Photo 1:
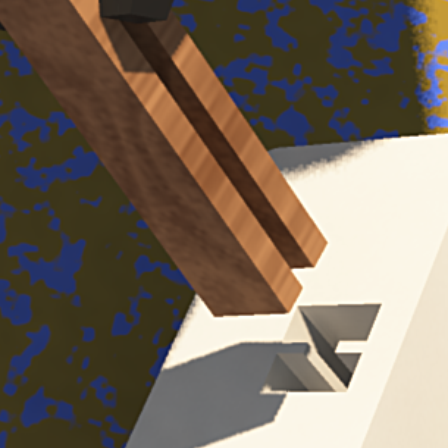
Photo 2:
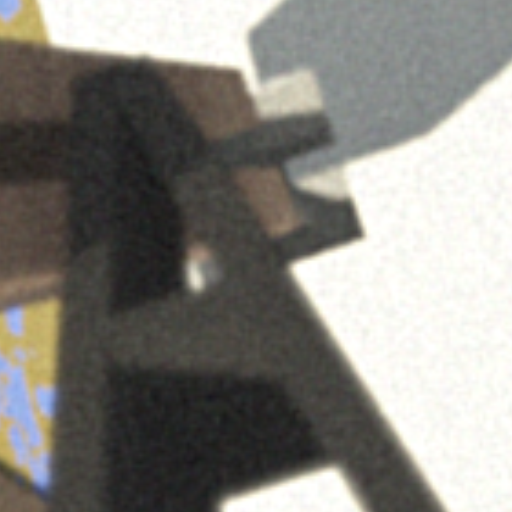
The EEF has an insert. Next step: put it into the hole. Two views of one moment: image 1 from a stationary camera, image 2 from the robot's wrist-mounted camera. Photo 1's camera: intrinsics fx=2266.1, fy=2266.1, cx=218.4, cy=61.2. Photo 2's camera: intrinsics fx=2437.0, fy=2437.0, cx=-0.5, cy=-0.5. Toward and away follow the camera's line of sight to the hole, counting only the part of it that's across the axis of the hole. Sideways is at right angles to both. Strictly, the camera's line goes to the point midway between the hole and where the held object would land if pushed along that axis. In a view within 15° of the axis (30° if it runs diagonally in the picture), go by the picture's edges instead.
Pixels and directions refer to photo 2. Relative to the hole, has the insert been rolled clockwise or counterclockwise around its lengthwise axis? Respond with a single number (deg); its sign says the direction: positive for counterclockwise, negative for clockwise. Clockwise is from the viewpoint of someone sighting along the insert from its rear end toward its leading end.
0
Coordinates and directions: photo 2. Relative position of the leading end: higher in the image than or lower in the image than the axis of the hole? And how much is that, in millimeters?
1 mm lower
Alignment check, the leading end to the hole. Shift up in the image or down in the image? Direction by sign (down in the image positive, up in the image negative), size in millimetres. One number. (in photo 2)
-1
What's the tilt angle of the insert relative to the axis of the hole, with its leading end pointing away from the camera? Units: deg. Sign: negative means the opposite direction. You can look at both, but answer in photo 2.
5
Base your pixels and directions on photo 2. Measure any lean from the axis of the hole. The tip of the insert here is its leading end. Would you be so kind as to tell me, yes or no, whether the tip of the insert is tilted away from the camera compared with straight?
Yes
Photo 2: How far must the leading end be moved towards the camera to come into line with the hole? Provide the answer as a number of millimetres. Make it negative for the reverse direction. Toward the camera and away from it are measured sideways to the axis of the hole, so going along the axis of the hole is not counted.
1
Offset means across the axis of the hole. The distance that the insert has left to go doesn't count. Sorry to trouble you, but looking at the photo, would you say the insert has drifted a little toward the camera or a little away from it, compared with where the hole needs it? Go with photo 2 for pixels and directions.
away
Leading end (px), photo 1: [271, 280]
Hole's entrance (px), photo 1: [321, 347]
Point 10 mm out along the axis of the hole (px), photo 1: [279, 297]
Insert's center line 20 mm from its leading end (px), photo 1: [185, 157]
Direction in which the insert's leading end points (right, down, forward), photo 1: [0.49, 0.74, 0.46]
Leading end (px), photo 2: [193, 173]
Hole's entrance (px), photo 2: [257, 184]
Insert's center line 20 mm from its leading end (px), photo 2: [115, 179]
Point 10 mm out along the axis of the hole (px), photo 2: [218, 172]
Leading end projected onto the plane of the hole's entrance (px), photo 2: [247, 189]
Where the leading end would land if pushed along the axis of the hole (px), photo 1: [327, 346]
